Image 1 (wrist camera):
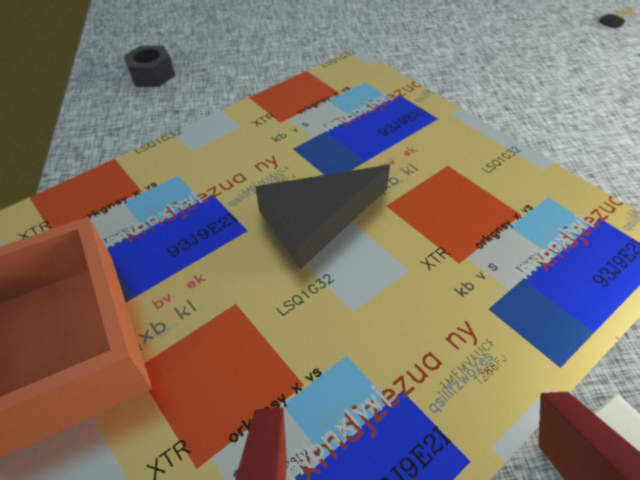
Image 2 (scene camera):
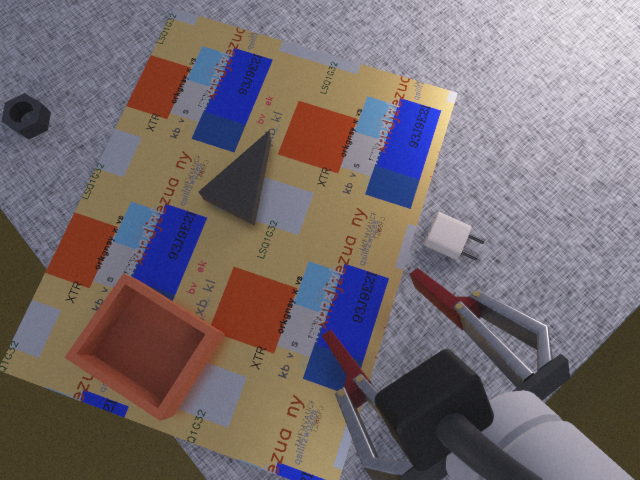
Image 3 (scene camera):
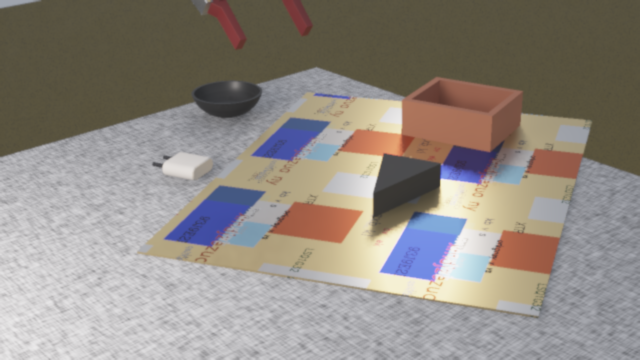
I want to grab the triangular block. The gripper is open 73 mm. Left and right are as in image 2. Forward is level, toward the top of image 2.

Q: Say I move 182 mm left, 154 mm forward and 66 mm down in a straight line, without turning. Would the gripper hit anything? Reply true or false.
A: false
